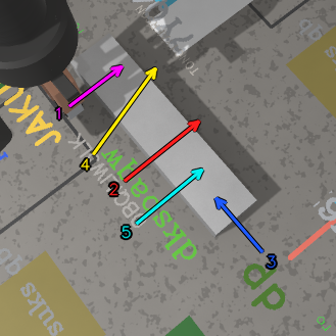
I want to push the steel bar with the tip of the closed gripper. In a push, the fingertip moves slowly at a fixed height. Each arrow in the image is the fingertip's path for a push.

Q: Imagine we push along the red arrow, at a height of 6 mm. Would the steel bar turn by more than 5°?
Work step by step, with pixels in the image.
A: The push goes from (125, 180) to (198, 121).
In the image, it goes mostly right.
The center of mass is at (160, 133).
The push's line passes below the center of mass.
Pushing right, below the center of mass, turns it counterclockwise.
Answer: Yes
